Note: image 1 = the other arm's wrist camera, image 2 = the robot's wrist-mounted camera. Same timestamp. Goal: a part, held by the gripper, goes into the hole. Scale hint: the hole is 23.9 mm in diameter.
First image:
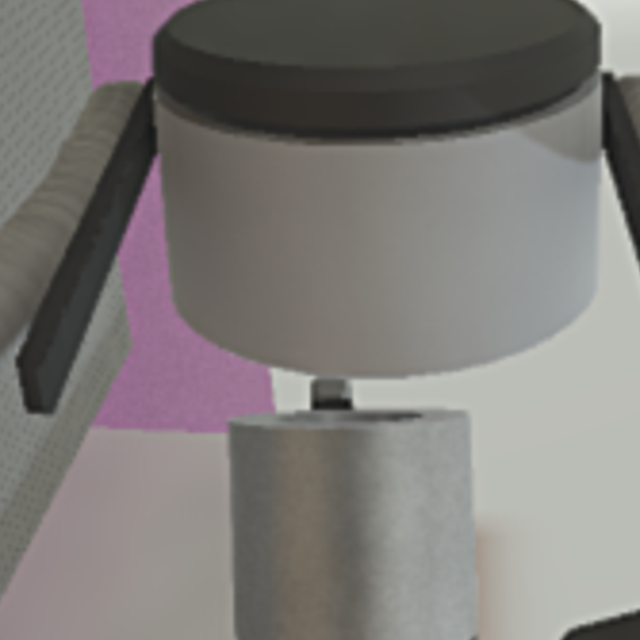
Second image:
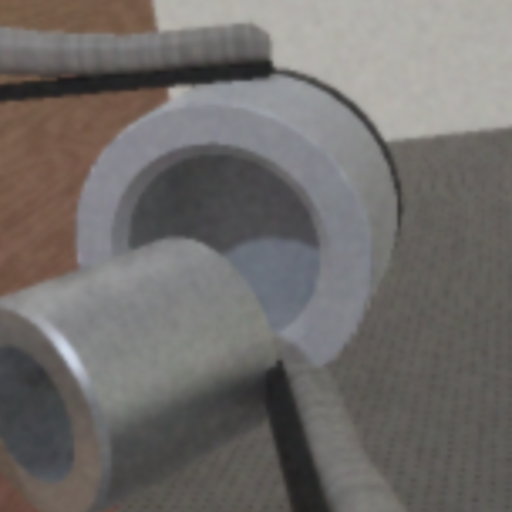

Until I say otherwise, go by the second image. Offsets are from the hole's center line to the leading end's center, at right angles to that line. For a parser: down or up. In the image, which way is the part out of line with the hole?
down
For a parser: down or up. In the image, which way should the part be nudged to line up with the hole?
up
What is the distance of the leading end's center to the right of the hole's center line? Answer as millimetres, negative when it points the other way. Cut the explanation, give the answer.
2.8
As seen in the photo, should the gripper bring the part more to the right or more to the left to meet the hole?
It should bring it more to the left.
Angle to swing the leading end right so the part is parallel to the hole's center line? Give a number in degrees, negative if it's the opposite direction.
-27
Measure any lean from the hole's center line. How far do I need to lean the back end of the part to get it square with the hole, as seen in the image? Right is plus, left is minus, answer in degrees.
27°
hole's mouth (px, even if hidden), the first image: (384, 278)
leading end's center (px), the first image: (349, 417)
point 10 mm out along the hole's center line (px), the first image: (388, 376)
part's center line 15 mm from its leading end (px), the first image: (354, 570)
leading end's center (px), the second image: (196, 340)
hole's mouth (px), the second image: (217, 256)
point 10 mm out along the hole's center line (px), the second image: (190, 286)
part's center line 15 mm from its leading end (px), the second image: (85, 390)
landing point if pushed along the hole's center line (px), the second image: (239, 287)
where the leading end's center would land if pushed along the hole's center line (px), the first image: (341, 269)
